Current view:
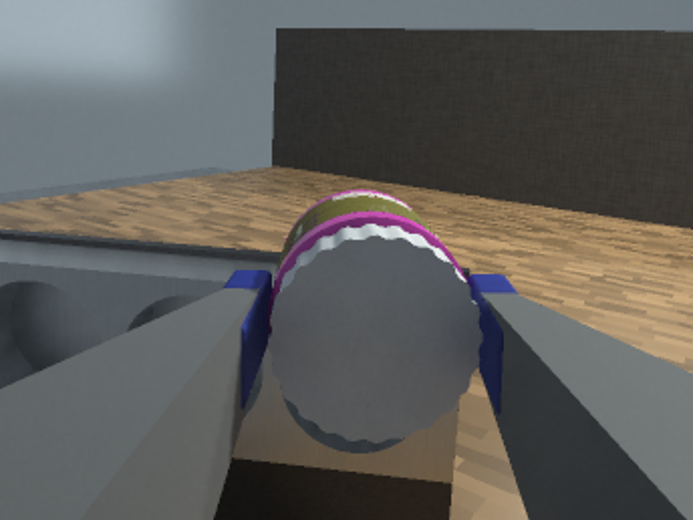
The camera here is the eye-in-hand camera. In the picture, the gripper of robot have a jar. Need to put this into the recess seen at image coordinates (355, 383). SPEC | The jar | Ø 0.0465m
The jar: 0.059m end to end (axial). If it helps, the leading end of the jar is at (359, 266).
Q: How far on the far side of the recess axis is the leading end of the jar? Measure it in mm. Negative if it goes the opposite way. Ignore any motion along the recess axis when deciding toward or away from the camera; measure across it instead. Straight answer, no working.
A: -38.4
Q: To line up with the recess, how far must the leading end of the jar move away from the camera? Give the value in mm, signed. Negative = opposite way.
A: 38.4
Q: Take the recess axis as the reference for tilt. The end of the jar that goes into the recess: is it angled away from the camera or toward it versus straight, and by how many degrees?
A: Away from the camera, 4°
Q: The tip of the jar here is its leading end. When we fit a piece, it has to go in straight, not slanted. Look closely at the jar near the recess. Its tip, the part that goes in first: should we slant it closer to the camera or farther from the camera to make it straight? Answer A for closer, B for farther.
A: A
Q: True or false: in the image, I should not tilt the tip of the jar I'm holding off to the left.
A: True
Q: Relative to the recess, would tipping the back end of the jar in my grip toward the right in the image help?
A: No
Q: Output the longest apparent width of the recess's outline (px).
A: 152 px
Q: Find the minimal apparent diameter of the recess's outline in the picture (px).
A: 140 px
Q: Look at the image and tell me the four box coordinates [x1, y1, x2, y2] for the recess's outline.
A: [281, 310, 431, 453]
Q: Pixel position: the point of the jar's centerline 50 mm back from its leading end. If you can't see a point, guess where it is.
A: (372, 326)
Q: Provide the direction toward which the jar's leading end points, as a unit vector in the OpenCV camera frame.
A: [-0.06, -0.12, 0.99]
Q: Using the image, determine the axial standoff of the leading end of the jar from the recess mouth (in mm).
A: 5.2 mm
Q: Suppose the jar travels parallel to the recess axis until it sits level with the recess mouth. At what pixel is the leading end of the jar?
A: (361, 261)
